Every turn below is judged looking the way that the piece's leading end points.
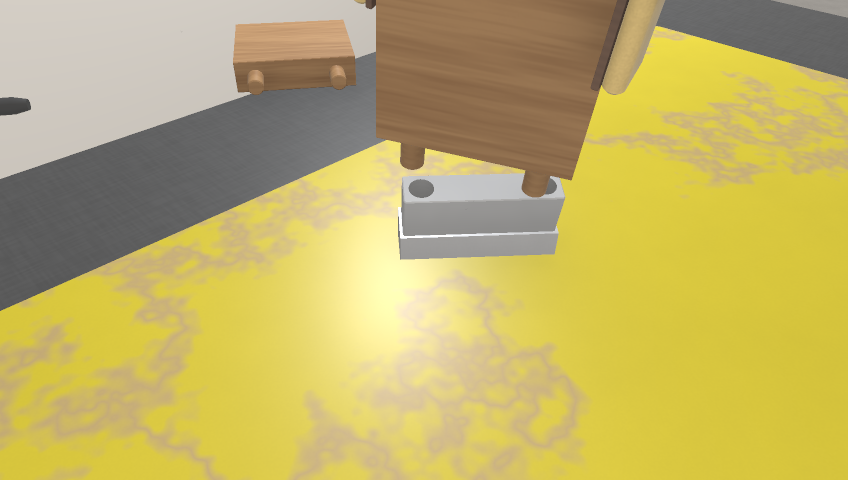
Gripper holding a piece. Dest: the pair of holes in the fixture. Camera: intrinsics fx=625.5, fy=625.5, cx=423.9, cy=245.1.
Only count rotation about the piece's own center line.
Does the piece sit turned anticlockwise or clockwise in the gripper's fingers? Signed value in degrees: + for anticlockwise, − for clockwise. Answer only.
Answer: 14
